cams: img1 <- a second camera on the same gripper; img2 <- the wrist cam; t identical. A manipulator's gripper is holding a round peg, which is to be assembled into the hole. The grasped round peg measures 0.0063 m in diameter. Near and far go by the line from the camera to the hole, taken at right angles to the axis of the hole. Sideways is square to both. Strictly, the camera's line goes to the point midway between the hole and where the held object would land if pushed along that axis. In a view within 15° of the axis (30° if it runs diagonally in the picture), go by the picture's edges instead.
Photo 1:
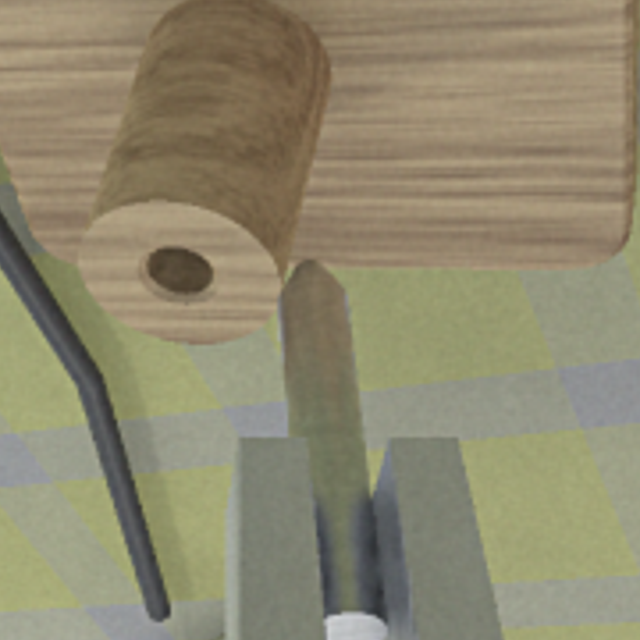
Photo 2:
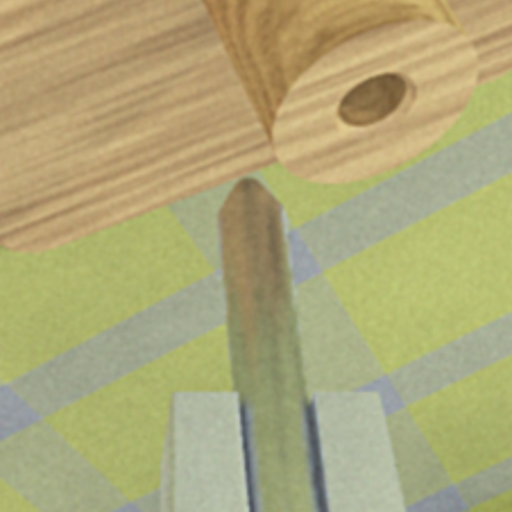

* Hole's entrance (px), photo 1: (178, 276)
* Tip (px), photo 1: (308, 268)
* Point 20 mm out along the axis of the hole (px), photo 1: (130, 445)
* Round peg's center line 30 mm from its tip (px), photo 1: (338, 553)
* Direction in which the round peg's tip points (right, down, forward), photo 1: [0.00, -0.84, 0.54]
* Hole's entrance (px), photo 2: (375, 106)
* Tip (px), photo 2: (247, 186)
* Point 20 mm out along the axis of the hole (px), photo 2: (463, 271)
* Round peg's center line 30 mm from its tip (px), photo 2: (277, 459)
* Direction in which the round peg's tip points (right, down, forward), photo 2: [0.00, -0.84, 0.54]
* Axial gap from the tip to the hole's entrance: 1.4 mm
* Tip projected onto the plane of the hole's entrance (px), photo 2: (242, 176)
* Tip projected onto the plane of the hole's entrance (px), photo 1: (311, 257)
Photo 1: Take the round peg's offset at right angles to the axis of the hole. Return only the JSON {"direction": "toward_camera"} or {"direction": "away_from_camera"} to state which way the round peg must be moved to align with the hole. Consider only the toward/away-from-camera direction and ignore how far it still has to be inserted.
{"direction": "away_from_camera"}
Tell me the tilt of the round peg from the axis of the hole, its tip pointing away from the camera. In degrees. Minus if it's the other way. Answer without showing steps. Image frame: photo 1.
1
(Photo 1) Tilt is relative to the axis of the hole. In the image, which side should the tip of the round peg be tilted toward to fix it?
Right
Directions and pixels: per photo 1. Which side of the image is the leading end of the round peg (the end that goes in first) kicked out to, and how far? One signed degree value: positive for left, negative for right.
14°
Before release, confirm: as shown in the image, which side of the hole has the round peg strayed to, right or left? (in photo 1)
Right
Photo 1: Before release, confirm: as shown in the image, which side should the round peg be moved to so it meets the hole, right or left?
Left
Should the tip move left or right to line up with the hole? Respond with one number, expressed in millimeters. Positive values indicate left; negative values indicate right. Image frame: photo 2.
-13.2
